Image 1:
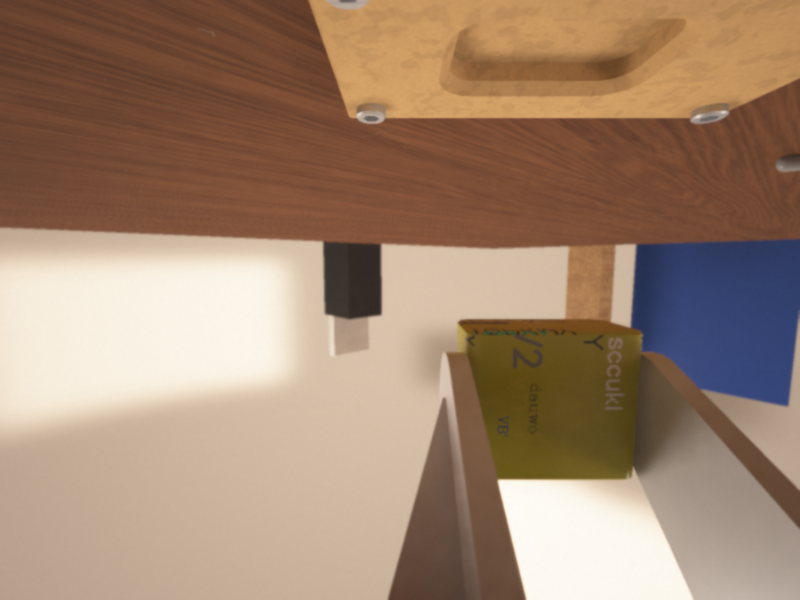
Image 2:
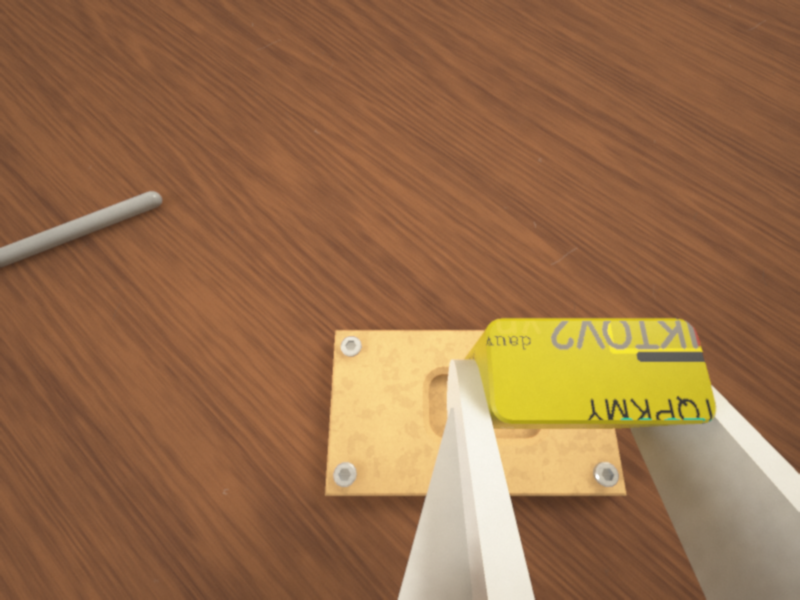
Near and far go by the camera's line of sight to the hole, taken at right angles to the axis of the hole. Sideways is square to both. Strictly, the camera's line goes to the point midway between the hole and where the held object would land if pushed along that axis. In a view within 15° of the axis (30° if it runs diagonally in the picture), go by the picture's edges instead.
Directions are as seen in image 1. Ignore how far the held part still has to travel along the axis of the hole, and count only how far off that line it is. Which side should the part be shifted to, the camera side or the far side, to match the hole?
The far side, 1.5 mm.

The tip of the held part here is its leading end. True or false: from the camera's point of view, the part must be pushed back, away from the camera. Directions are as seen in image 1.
True

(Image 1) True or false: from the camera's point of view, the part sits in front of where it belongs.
True
